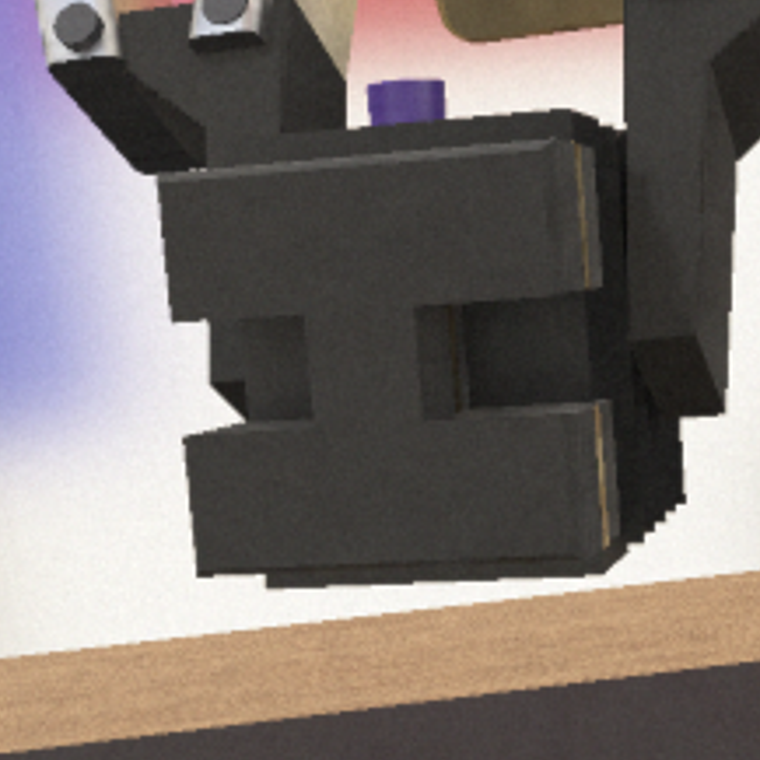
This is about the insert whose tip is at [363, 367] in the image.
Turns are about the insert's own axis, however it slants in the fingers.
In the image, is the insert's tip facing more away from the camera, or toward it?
Toward

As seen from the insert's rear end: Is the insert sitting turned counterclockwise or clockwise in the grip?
Counterclockwise

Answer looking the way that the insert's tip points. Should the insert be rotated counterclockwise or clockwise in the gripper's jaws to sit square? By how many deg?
Clockwise, 2°

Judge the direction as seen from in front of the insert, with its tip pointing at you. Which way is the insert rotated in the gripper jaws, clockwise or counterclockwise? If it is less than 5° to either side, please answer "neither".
neither

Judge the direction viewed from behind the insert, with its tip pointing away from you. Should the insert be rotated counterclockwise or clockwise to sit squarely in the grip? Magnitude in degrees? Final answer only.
Clockwise, 2°
